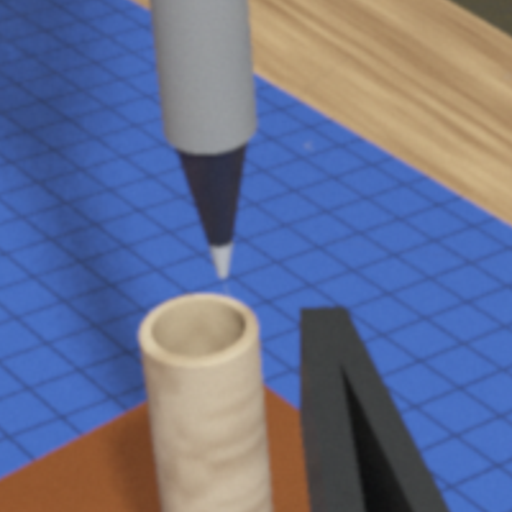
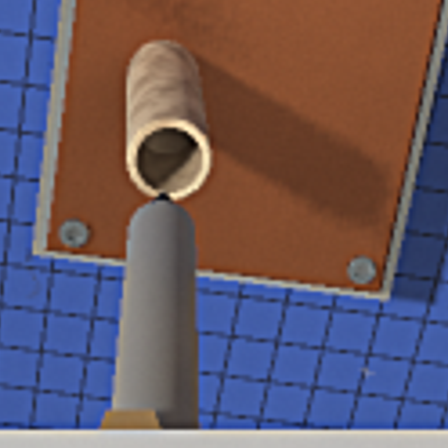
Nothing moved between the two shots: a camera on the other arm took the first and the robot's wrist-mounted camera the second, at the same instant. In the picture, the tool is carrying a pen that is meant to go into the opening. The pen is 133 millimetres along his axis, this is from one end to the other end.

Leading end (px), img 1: x=222, y=275
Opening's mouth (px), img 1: x=198, y=327
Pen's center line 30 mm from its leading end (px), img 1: x=204, y=58
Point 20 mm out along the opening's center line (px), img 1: x=184, y=188
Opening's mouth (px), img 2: x=169, y=160
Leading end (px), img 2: x=163, y=193
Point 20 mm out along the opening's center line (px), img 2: x=172, y=198
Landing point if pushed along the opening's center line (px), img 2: x=162, y=181
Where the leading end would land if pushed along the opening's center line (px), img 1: x=226, y=316
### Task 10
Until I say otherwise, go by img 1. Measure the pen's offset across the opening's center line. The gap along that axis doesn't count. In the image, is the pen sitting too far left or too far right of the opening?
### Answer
Right
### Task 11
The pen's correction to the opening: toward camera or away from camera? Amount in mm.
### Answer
Toward camera, 1.7 mm.
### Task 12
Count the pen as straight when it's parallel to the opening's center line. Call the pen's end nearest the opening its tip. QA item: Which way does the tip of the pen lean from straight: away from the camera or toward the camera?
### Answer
The tip leans 2.2° away from the camera.
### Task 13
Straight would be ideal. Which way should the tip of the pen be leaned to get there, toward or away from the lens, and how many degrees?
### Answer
Toward the lens, 2.2°
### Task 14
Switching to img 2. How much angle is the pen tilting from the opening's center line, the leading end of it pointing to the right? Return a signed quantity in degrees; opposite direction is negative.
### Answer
+1.7
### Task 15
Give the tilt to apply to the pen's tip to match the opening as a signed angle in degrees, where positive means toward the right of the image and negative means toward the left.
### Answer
-1.7°
